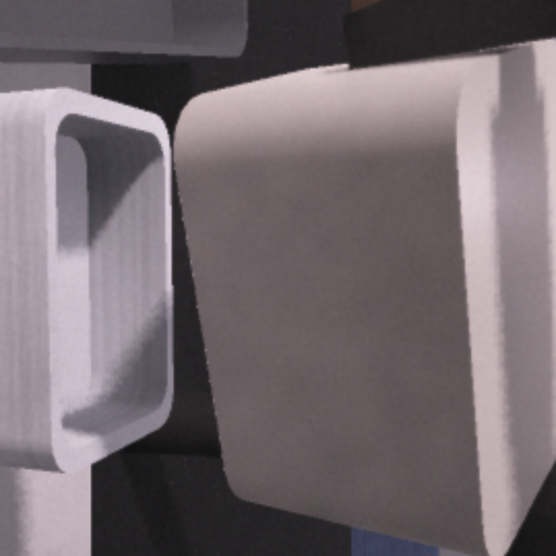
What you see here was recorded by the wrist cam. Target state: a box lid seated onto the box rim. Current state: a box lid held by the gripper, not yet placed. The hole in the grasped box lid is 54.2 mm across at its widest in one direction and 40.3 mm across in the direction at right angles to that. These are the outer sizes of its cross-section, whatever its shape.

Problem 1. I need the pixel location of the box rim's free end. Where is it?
(118, 277)
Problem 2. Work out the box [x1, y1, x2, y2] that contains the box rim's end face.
[43, 80, 173, 484]
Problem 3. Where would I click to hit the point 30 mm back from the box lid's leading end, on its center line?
(490, 285)
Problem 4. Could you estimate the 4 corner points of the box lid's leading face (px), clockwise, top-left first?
(162, 102), (329, 63), (365, 392), (231, 520)
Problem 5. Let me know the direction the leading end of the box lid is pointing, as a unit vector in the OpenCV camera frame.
[-0.80, -0.04, 0.59]
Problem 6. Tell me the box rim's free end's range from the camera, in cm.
12.6 cm
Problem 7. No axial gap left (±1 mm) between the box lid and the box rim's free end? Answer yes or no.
no
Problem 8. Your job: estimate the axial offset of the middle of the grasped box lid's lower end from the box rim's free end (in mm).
25.2 mm
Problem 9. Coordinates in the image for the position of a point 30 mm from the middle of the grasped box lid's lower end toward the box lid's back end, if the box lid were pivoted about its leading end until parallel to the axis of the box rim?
(500, 278)
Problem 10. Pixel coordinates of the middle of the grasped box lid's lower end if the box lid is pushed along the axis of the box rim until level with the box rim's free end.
(130, 274)
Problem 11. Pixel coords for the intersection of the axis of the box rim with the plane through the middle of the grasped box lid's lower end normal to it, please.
(275, 279)
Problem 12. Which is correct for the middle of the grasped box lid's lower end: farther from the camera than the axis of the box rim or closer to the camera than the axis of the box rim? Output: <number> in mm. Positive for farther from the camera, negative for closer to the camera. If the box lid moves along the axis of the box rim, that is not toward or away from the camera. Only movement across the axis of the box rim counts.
4.0
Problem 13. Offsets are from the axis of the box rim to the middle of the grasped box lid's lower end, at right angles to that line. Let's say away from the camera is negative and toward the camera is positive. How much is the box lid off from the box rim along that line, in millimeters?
-4.0 mm
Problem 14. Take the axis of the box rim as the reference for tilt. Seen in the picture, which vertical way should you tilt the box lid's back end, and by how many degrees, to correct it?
Up, 2°
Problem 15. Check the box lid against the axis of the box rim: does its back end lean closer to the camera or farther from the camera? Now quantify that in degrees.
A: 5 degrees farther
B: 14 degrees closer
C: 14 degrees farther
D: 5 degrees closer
B
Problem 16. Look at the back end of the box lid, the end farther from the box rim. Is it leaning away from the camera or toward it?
Toward it
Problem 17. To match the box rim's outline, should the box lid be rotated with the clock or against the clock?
with
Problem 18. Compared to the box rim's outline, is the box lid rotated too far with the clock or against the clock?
against
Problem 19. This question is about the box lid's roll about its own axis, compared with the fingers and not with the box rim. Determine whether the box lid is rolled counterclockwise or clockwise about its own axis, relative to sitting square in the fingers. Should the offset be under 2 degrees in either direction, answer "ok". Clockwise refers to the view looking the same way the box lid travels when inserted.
ok
